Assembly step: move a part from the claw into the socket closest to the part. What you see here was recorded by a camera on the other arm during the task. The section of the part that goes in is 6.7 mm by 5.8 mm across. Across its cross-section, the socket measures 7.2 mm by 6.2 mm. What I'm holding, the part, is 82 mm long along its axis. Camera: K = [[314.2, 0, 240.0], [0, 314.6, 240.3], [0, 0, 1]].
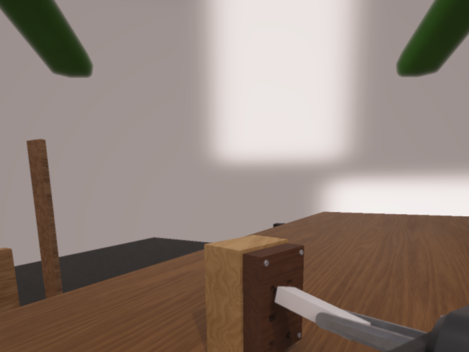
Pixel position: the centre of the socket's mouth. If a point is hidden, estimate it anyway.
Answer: [272, 290]
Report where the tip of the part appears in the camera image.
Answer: [275, 289]
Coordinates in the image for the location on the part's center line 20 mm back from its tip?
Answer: [291, 297]
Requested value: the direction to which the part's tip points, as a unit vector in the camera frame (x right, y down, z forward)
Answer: [-0.50, -0.16, 0.85]
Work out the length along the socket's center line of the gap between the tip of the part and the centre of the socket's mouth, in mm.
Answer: 1
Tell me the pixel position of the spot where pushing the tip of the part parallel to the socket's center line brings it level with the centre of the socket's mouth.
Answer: [273, 289]
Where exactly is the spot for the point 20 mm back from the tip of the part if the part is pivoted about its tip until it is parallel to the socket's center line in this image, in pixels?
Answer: [297, 295]
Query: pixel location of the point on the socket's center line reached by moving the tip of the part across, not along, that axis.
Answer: [273, 290]
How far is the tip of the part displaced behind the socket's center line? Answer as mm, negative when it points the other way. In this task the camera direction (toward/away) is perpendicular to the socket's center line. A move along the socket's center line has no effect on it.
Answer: 2
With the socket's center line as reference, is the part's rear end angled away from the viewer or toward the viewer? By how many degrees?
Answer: 16.2° toward
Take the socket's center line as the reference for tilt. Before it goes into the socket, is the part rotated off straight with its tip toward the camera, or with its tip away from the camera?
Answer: It's rotated with its tip away from the camera.
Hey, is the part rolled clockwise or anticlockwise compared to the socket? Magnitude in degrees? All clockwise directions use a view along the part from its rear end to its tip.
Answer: Can't tell exactly from this view: probably between 42.0° clockwise and 6.0° anticlockwise. I'd look again from closer, or from another side.
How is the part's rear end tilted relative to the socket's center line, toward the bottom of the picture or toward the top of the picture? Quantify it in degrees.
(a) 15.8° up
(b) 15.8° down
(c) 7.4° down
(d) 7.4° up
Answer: c
